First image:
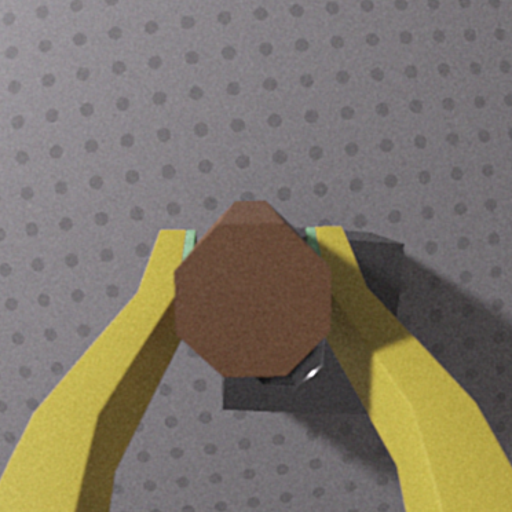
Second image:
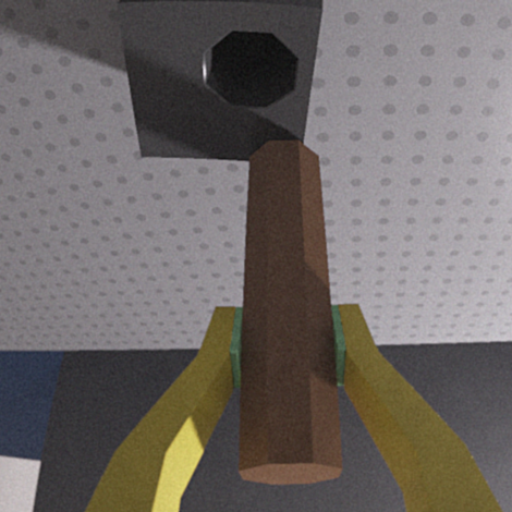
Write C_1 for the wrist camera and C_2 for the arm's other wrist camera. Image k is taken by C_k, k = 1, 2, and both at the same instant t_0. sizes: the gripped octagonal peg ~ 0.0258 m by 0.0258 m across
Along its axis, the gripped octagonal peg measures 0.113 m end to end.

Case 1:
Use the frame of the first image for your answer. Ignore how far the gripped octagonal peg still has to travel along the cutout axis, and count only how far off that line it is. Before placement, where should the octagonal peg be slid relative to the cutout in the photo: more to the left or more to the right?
It should be slid more to the right.
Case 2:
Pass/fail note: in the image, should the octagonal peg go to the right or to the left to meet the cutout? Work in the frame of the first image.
To the right
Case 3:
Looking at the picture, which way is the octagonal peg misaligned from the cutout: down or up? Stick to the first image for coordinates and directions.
Up
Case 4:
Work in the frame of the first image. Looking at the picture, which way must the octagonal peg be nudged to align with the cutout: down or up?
Down
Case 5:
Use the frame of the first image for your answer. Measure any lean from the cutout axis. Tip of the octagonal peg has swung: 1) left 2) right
2
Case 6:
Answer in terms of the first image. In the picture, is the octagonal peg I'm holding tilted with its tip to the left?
No
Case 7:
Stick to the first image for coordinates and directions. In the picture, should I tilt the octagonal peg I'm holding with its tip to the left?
Yes
